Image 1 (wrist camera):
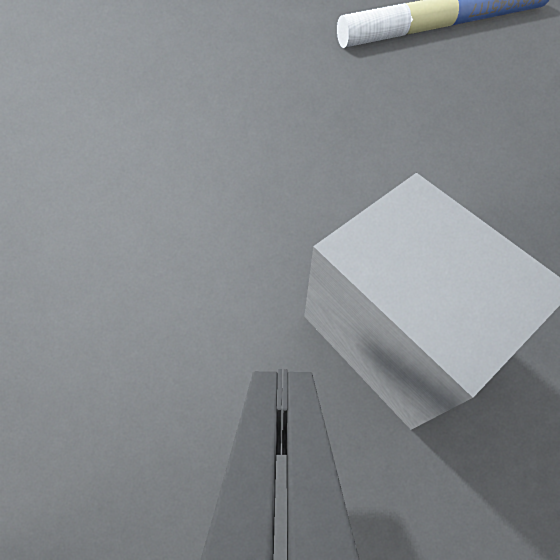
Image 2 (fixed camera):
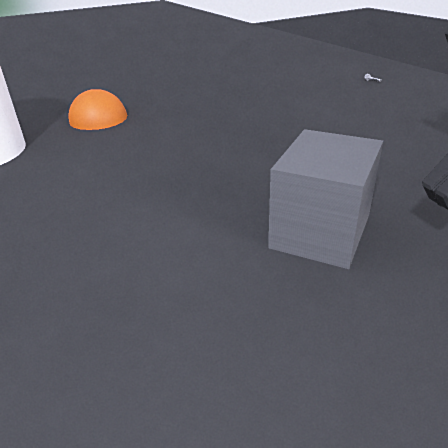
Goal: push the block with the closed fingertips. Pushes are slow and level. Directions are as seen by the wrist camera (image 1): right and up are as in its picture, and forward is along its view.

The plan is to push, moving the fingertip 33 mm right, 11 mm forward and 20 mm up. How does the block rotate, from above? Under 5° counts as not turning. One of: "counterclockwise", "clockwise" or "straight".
straight
